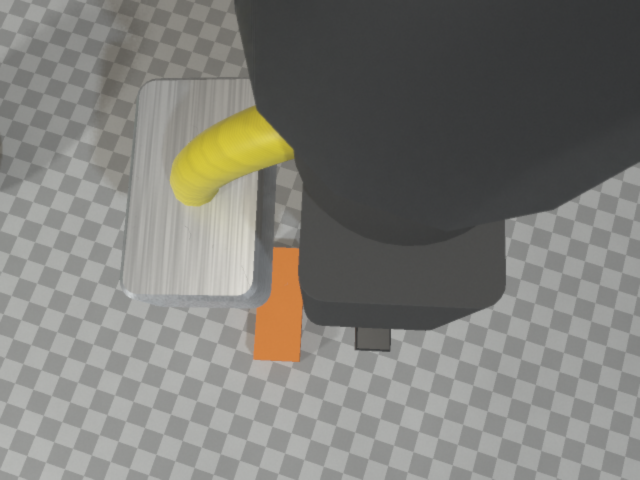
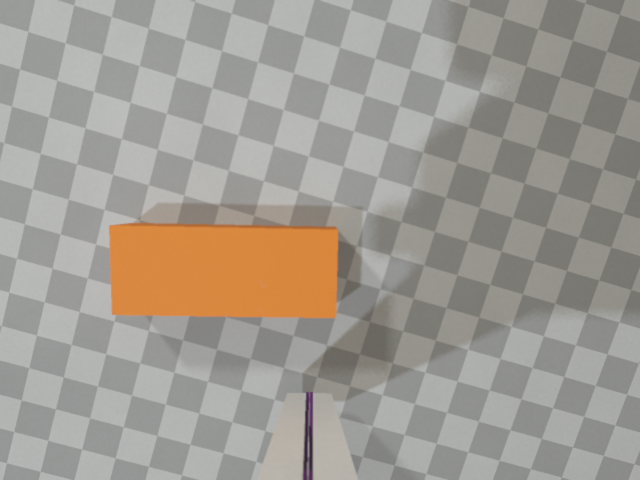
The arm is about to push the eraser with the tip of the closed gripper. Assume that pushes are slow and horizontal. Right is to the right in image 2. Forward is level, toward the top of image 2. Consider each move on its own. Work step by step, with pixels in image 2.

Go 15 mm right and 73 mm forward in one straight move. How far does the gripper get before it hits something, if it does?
Path of the gripper's tip: [309, 405] to [369, 117]
Height above the table: 5 mm to 5 mm
After 22 mm, a finger hits the eraser at [302, 315].
Answer: About 22 mm

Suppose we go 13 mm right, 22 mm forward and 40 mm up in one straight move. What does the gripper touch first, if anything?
Path of the gripper's tip: [309, 405] to [392, 404]
Height above the table: 5 mm to 45 mm
Nothing is in the way.
Answer: Nothing

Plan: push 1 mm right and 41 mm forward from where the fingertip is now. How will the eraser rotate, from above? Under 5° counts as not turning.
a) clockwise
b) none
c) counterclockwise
Center of mass: [229, 268]
Path: [309, 405] to [312, 246]
Looking along the push, its line passes 20 mm right of the center of mass.
Pushing on the right turns it counterclockwise.
Answer: c

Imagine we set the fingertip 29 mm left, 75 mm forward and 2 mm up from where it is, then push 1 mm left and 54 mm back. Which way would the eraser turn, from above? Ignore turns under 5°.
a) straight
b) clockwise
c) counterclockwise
Center of mass: [229, 268]
Path: [185, 104] to [187, 330]
Looking along the push, its line passes 10 mm right of the center of mass.
Pushing on the right turns it counterclockwise.
Answer: c
